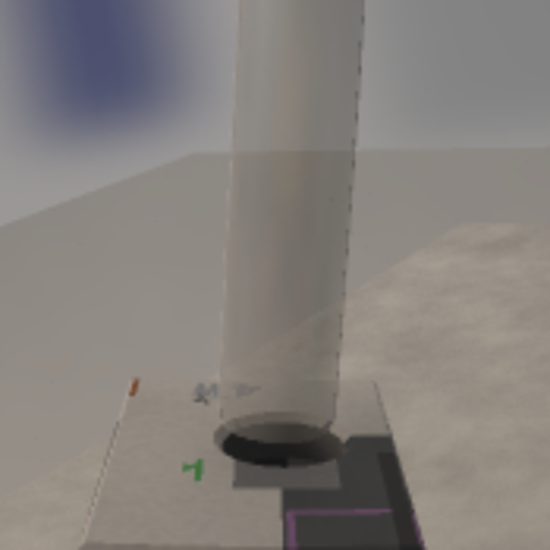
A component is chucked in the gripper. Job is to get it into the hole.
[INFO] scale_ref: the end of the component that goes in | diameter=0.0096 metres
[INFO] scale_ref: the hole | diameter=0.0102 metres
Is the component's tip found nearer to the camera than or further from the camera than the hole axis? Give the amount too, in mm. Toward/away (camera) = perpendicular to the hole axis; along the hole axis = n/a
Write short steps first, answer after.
Tip at (275,423), hole at (283,437)
Gap along the axis ≈ 2.1 mm
Pushed straight in, it lands at (275,446)
Its miss has a component of 8.7 px nearer to the camera
Scale that way ≈ 4.85 px/mm
Offset = 8.7 / 4.85 = 1.8 mm
=> 1.8 mm nearer
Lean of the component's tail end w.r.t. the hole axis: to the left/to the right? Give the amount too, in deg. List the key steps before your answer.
Tip at (275,423)
30 mm back along its center line: (299,51)
If it were straight, that would be at (280,51)
The difference has a component of 19.0 px to the right
At about 13.16 px/mm, that's 19.0 / 13.16 = 1.4 mm
Its tail end leans asin(1.4 / 30) = 3° that way, so its tip points to the left
=> 3 degrees right
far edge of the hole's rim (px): (283,414)
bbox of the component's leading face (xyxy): [223, 404, 328, 443]
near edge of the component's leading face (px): (275,443)
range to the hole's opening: 9.1 cm
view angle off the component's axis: 68 degrees
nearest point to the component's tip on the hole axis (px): (283,414)
